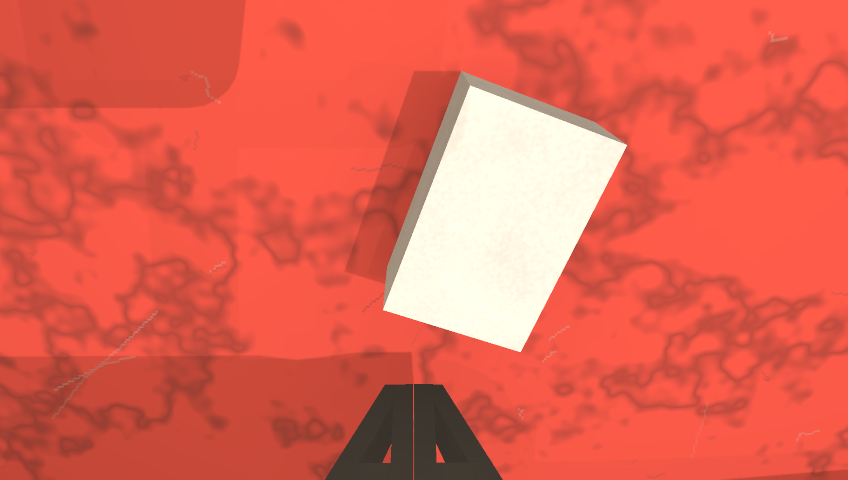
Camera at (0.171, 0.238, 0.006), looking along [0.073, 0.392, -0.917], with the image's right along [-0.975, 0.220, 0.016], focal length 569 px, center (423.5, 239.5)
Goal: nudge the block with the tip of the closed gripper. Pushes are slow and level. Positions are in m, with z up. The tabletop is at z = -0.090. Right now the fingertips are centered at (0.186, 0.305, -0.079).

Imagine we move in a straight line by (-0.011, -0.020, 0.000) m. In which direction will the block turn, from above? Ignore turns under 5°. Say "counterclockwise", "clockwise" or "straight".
straight
